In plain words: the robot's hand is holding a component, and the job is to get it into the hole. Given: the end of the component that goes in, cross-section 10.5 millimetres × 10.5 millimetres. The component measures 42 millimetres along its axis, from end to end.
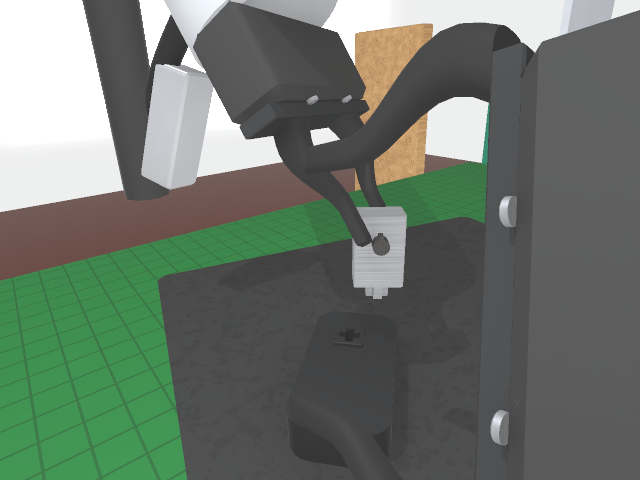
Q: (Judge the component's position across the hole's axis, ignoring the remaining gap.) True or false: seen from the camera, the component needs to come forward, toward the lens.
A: False
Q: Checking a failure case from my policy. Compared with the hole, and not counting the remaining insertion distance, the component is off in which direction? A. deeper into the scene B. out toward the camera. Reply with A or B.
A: B
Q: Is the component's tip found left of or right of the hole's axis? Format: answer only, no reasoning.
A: Right
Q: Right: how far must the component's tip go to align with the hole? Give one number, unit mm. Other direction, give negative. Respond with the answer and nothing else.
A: -13.1
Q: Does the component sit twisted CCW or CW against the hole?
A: It sits twisted 10° CCW.
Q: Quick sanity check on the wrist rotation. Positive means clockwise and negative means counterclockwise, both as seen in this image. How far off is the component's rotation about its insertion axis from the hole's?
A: -10°
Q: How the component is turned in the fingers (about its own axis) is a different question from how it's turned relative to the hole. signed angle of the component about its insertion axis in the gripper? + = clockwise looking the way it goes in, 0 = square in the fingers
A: -26°
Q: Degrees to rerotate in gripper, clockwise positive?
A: +26°
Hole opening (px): [349, 334]
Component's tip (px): [376, 294]
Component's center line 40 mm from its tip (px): [378, 215]
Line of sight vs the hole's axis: 55 degrees
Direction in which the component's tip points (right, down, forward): [0.02, 0.94, 0.33]
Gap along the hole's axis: 28.9 mm
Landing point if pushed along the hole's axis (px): [375, 343]
